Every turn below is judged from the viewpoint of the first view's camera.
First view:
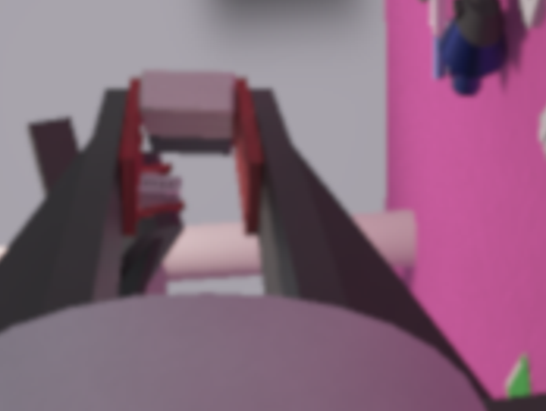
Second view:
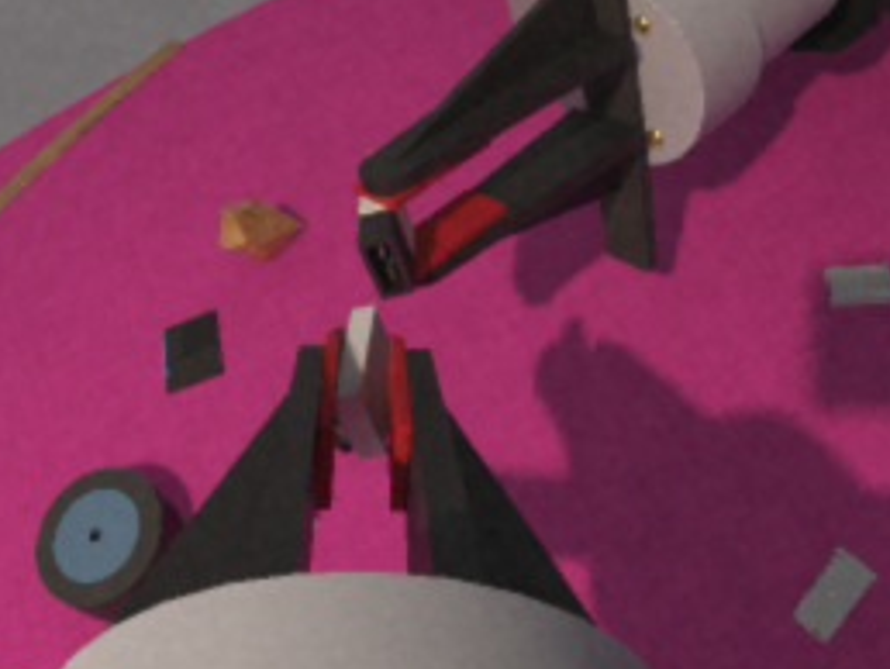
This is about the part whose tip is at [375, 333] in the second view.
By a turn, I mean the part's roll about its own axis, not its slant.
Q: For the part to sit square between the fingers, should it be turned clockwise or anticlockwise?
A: anticlockwise
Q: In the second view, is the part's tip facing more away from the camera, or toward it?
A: away
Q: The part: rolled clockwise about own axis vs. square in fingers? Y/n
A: yes
